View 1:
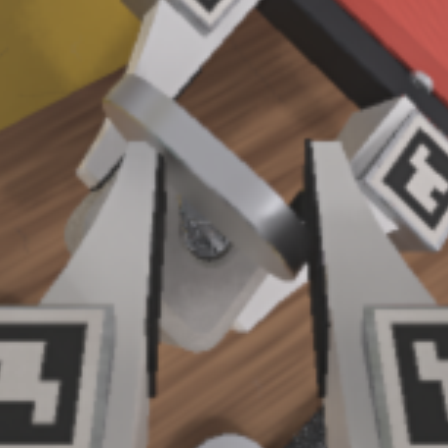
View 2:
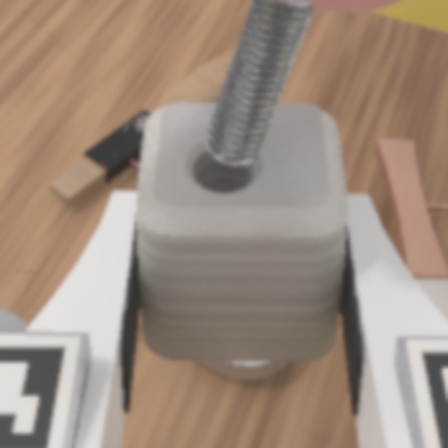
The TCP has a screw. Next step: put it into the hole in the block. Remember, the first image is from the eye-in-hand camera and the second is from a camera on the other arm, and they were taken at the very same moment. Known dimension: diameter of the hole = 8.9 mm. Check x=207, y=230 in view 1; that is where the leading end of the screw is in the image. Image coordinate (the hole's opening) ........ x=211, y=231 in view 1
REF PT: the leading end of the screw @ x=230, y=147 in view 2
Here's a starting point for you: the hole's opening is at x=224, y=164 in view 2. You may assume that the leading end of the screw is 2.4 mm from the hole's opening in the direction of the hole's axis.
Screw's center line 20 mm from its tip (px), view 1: x=206, y=204
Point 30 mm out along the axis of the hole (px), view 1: x=262, y=223
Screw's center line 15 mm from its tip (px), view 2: x=262, y=61
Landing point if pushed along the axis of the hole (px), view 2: x=230, y=160
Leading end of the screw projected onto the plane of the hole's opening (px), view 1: x=203, y=230
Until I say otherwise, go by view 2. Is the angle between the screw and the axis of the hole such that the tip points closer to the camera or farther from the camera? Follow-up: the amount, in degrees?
3 degrees closer
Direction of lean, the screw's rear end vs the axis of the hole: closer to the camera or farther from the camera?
Farther
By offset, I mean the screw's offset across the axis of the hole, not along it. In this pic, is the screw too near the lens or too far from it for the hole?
Too far
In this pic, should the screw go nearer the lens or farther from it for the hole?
Nearer
